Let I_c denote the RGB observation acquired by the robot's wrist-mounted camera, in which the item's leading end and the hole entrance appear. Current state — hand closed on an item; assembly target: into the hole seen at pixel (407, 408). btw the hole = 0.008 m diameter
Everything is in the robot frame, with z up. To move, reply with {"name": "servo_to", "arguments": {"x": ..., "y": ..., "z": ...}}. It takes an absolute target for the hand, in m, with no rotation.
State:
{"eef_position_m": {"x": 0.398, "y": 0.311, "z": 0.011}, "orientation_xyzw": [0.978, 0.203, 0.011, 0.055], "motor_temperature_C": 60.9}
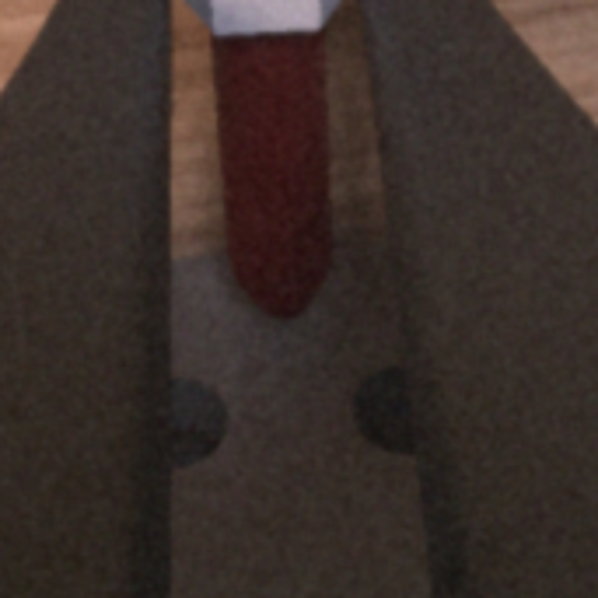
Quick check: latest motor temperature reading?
60.9 C
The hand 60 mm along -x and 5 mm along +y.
{"name": "servo_to", "arguments": {"x": 0.338, "y": 0.316, "z": 0.011}}
